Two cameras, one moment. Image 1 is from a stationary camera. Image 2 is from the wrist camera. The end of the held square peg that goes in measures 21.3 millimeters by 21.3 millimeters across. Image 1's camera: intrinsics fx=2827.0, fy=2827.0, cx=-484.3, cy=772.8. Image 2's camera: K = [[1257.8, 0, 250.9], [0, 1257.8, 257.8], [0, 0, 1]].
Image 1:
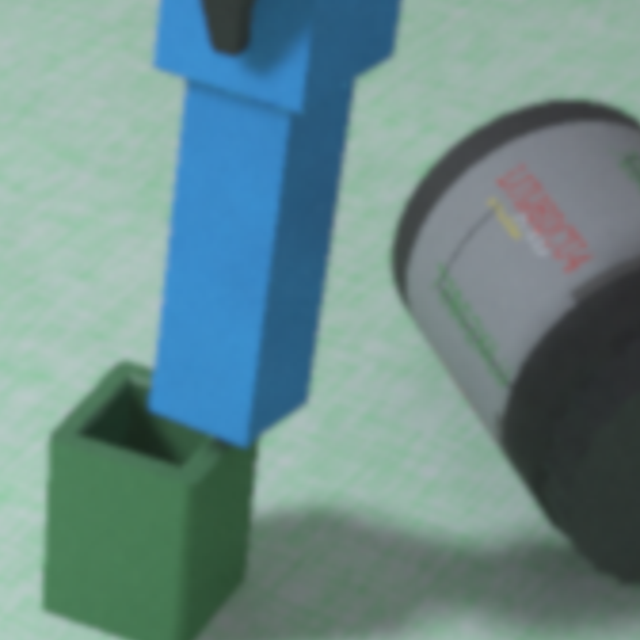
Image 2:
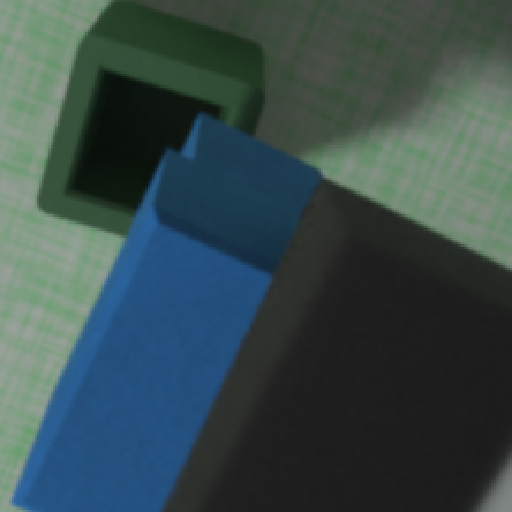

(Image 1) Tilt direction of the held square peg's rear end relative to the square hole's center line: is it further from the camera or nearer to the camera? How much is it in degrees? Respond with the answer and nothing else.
5 degrees further

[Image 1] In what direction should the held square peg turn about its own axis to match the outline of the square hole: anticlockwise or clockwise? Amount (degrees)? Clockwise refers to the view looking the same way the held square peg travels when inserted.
8 degrees anticlockwise

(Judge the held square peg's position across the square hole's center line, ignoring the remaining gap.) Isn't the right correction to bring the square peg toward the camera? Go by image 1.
No

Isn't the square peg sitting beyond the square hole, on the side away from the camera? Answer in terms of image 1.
No

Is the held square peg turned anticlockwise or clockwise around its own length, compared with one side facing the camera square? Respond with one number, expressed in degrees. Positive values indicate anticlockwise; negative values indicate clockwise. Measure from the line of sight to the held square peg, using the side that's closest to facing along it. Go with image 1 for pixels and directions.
-30
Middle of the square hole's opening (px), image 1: (156, 420)
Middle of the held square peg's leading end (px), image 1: (228, 406)
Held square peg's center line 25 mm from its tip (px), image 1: (244, 288)
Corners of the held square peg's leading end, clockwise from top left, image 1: (149, 409), (213, 367), (308, 403), (245, 447)
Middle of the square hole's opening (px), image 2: (149, 151)
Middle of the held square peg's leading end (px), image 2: (232, 199)
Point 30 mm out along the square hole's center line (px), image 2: (133, 203)
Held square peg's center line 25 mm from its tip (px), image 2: (232, 235)
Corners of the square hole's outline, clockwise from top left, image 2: (103, 69), (230, 109), (192, 228), (69, 191)
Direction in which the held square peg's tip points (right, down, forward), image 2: [-0.02, -0.25, 0.97]
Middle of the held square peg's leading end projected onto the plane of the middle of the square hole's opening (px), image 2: (233, 183)
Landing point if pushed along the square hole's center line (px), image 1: (225, 445)

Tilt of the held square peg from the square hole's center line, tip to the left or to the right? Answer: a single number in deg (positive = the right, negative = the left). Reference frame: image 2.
0
